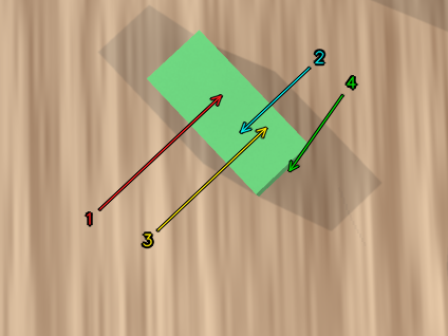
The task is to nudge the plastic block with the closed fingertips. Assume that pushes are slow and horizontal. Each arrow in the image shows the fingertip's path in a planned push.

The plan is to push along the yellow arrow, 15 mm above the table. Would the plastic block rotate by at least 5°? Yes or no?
Yes
